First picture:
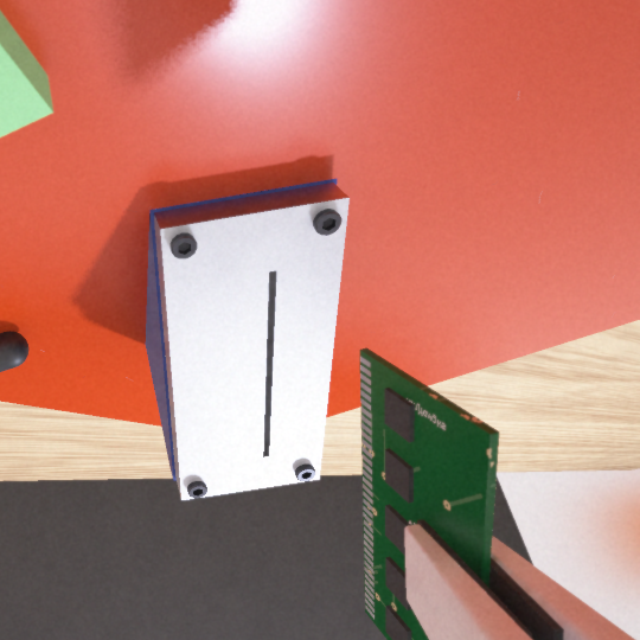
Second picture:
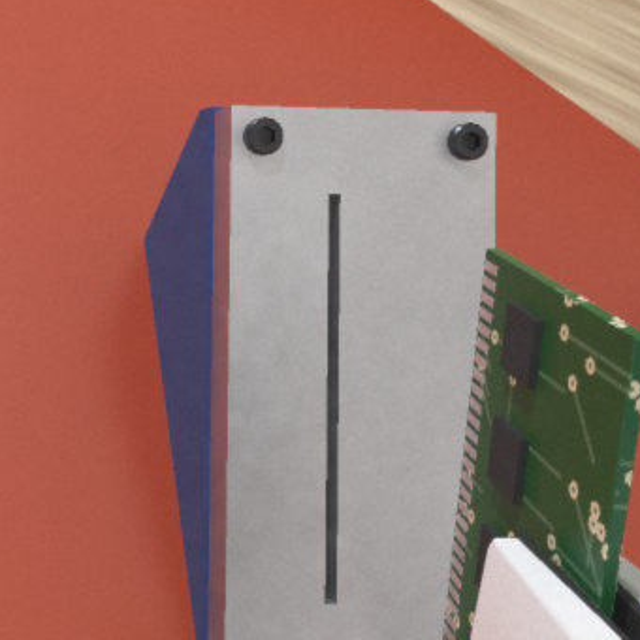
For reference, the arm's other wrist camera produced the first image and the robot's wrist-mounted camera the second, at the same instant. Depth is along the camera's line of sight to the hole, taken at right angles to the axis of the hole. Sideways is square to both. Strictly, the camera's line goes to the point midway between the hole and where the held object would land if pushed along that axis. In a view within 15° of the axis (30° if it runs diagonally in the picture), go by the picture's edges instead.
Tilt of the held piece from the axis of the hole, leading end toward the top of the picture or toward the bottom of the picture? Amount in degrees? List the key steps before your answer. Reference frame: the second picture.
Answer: Leading end at [462, 514]
10 mm back along its center line: [493, 553]
If it were straight, that would be at [505, 535]
The difference has a component of 21.8 px toward the bottom of the picture
At about 8.21 px/mm, that's 21.8 / 8.21 = 2.7 mm
Its rear end leans asin(2.7 / 10) = 16° that way, so its leading end points toward the top of the picture
=> 16° up
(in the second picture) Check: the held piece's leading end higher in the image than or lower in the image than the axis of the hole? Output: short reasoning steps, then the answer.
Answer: Leading end at [462, 514], hole at [332, 397]
Gap along the axis ≈ 52.2 mm
Pushed straight in, it lands at [306, 440]
Its miss has a component of 50.1 px toward the bottom of the picture
Scale that way ≈ 5.63 px/mm
Offset = 50.1 / 5.63 = 8.9 mm
=> lower
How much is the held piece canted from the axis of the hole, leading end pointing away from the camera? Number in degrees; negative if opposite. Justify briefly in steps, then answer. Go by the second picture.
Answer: Leading end at [462, 514]
10 mm back along its center line: [493, 553]
If it were straight, that would be at [505, 535]
The difference has a component of 3.5 px nearer to the camera
At about 8.15 px/mm, that's 3.5 / 8.15 = 0.4 mm
Its rear end leans asin(0.4 / 10) = 2° that way, so its leading end points further from the camera
=> +2
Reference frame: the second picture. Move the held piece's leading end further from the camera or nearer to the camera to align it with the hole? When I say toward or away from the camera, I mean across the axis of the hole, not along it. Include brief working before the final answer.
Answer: The second picture: leading end at [462, 514], hole at [332, 397]
The first picture: leading end at [365, 490], hole at [269, 374]
Let g be the gap along the axis, d the offset away from the second picture's camera, and s the offset downward in the second picture
s ≈ 8.9 mm
In the second picture it looks 19.2 mm out along the axis: 0.41 g + 0.91 d - 0.05 s = 19.2
In the first picture it looks 32.4 mm out along the axis: 0.7 g - 0.48 d - 0.53 s = 32.4
Solving: g = 51.8 mm, d = -1.8 mm
=> further
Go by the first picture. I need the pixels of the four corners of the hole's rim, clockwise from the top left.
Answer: [268, 275], [276, 273], [269, 454], [263, 455]
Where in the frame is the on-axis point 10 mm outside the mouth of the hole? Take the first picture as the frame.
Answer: [280, 396]
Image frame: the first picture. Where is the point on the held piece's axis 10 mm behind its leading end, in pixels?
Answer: [393, 518]
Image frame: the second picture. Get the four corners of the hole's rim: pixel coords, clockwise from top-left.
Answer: [328, 199], [340, 199], [336, 598], [325, 598]
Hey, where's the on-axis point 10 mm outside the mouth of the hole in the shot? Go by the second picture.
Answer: [357, 406]
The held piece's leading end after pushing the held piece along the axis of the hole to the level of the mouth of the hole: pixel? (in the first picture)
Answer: [285, 351]
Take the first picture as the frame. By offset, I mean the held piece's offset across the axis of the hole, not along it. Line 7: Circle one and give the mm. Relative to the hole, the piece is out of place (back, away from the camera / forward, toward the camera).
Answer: Forward, toward the camera, 5.3 mm
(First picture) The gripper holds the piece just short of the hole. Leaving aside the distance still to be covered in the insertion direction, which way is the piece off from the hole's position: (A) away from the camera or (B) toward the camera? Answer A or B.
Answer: B
